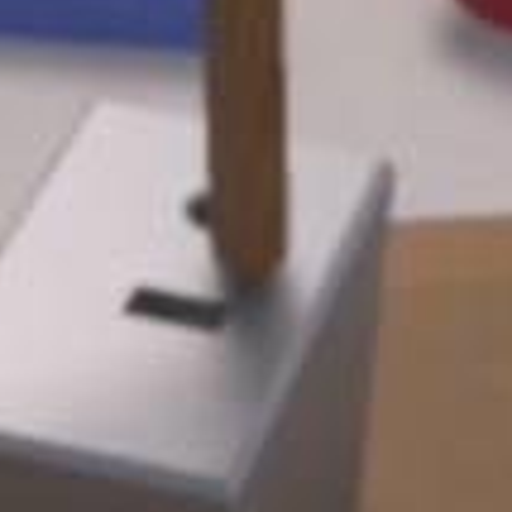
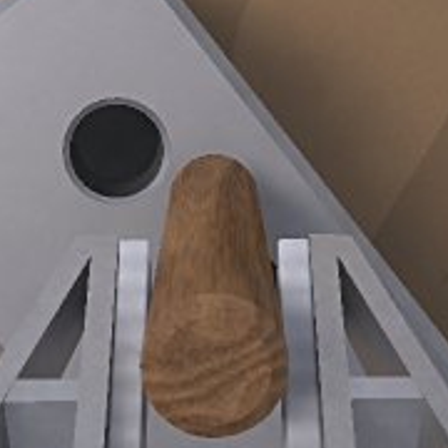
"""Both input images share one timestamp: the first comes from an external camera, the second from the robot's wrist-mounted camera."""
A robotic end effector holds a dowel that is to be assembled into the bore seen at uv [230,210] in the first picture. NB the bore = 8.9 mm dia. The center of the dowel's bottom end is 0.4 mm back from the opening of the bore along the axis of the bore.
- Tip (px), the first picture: (250, 259)
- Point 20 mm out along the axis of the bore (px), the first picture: (243, 45)
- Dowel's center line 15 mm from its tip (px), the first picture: (246, 134)
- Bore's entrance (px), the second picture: (116, 151)
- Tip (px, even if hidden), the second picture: (214, 196)
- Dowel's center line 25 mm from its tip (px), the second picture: (214, 243)
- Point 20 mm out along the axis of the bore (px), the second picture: (115, 162)
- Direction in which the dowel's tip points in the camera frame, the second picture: [-0.04, -0.15, 0.99]
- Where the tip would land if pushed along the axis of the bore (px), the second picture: (213, 196)
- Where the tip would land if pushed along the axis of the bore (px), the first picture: (249, 262)

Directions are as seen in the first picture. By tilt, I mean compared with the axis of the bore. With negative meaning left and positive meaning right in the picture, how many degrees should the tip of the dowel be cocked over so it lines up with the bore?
-5°

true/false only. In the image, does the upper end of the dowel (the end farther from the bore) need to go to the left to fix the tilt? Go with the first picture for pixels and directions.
false

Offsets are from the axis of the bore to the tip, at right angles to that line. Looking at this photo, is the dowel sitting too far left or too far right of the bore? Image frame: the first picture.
It's sitting too far right.

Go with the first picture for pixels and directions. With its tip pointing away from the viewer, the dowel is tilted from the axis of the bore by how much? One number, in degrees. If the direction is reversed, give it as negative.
0

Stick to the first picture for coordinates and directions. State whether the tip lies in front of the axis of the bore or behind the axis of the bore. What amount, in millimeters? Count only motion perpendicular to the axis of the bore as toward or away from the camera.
9.8 mm in front

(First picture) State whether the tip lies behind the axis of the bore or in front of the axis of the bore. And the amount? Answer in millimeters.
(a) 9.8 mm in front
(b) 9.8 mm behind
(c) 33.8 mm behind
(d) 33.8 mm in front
a

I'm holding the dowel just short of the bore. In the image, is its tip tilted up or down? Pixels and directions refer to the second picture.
Up

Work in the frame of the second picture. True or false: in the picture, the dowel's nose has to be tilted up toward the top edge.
False
